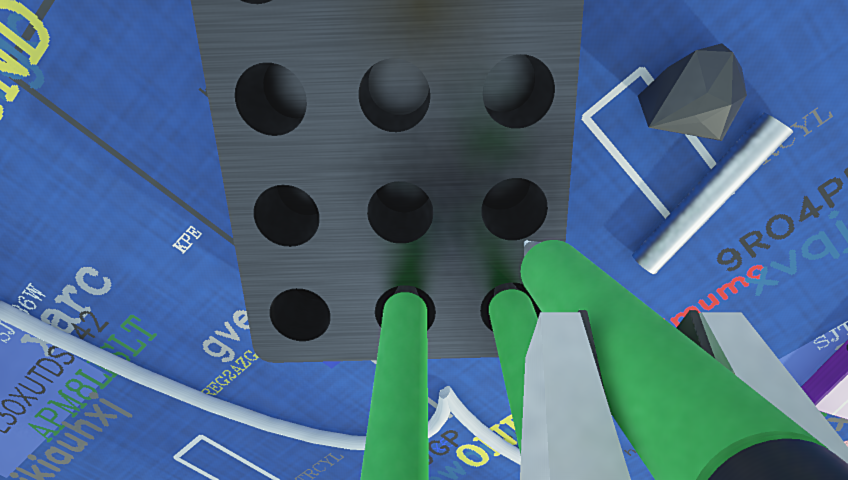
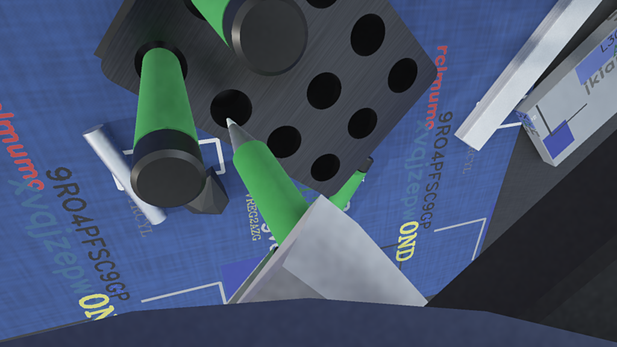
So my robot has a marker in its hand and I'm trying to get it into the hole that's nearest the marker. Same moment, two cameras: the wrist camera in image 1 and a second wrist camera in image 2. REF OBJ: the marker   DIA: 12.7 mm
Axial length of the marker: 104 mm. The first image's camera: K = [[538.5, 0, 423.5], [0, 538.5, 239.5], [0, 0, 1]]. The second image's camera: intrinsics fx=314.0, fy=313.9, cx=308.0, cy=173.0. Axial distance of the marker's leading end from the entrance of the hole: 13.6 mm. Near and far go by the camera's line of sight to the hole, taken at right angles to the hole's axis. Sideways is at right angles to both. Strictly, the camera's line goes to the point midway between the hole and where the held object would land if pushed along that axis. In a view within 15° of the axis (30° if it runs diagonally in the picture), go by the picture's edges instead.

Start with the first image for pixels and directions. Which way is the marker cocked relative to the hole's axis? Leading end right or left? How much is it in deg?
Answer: left, 5 degrees

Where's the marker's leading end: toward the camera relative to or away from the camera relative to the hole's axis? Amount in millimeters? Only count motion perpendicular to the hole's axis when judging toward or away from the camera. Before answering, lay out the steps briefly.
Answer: The first image: leading end at (526, 243), hole at (514, 209)
The second image: leading end at (228, 119), hole at (231, 109)
Let g be the gap along the axis, d the offset away from the first image's camera, and s the offset to the right in the first image
s ≈ -0.8 mm
In the first image it looks 8.8 mm out along the axis: 0.37 g + 0.93 d + 0.01 s = 8.8
In the second image it looks 2.7 mm out along the axis: 0.4 g - 0.52 d + 0.75 s = 2.7
Solving: g = 13.6 mm, d = 4.1 mm
Final answer: away, 4.1 mm

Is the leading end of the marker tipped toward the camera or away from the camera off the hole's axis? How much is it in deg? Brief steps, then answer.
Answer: Leading end at (526, 243)
50 mm back along its center line: (590, 312)
If it were straight, that would be at (580, 361)
The difference has a component of 38.4 px toward the camera
At about 5.19 px/mm, that's 38.4 / 5.19 = 7.4 mm
Its rear end leans asin(7.4 / 50) = 9° that way, so its leading end points away from the camera
Final answer: away, 9 degrees
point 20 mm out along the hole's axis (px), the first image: (527, 238)
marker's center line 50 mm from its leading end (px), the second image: (282, 205)
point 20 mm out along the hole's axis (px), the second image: (241, 129)
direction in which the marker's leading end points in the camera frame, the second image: [-0.47, -0.61, 0.64]
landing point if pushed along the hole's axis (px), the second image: (222, 106)
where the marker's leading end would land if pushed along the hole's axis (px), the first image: (517, 223)

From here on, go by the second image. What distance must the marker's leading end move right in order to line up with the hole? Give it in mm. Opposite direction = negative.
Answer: 3.0

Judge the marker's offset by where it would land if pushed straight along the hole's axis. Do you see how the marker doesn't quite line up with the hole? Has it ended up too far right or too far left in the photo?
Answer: It's ended up too far left.

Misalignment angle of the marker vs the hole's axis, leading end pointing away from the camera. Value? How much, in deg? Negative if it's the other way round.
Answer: -9

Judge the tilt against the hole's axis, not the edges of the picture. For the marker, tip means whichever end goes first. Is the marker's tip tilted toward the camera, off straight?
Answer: Yes.
